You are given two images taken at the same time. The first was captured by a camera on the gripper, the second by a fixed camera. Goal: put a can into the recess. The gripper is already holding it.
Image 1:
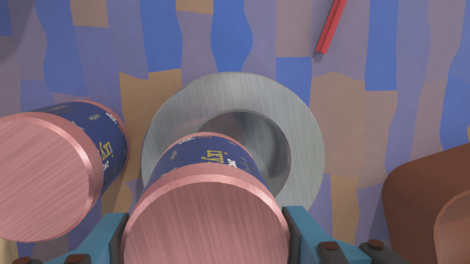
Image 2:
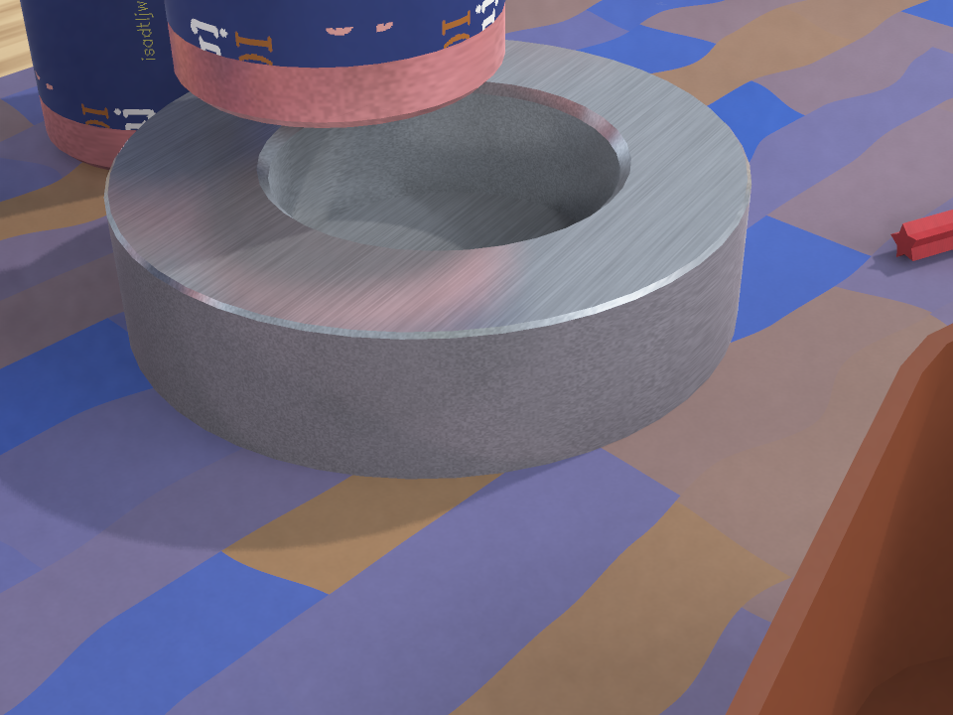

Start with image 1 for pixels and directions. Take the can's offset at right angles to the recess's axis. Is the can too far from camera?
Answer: Yes
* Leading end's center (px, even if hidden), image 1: (206, 182)
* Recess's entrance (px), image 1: (237, 162)
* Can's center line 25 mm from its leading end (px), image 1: (206, 198)
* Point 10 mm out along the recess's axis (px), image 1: (239, 167)
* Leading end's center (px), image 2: (341, 60)
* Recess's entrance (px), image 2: (444, 156)
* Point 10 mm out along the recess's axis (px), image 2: (442, 108)
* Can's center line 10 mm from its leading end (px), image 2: (337, 11)
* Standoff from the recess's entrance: 15.7 mm
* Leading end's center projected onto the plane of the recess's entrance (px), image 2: (346, 135)
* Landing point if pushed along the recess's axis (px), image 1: (206, 173)
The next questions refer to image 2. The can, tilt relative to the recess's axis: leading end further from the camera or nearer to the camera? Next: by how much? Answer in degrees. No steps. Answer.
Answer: 0°
